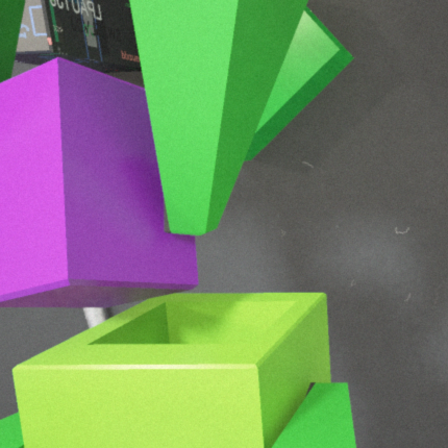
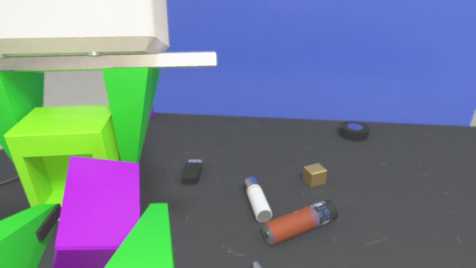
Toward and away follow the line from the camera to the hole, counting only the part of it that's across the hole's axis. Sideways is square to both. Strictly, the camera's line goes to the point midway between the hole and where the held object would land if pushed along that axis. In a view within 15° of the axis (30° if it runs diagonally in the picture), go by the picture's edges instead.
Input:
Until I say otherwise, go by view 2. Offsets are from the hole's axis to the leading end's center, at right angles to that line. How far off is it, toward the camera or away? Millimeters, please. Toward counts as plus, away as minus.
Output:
+13.4 mm
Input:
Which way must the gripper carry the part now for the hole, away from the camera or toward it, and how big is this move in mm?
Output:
Away from the camera, 13.4 mm.
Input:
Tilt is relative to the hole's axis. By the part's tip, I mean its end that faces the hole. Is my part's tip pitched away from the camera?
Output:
No.
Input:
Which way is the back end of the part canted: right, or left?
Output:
It's canted right.
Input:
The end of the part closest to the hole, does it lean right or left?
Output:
It leans left.
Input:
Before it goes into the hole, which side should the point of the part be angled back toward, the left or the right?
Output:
It should be angled back toward the right.
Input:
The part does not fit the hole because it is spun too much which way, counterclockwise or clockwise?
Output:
clockwise
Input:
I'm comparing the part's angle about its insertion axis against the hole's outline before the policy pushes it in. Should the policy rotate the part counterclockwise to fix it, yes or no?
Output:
Yes.
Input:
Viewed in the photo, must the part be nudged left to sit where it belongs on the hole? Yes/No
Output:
Yes
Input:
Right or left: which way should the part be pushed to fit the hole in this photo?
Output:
It should be pushed to the left.
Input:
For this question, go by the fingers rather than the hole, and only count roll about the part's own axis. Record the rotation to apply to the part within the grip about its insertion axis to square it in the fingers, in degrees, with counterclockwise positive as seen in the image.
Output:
+25°
